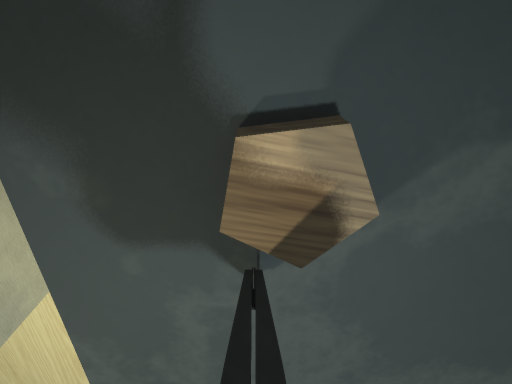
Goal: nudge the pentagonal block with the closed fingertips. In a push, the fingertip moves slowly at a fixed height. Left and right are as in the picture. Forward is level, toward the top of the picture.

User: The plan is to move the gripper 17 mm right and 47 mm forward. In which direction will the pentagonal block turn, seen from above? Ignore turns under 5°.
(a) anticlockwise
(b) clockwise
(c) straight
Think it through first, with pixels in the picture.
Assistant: The push goes from [253, 277] to [285, 208].
In the picture, it goes mostly up.
The center of mass is at [294, 192].
The push's line passes through the center of mass.
Pushing up, through the center of mass, slides it with almost no turn.
Answer: c
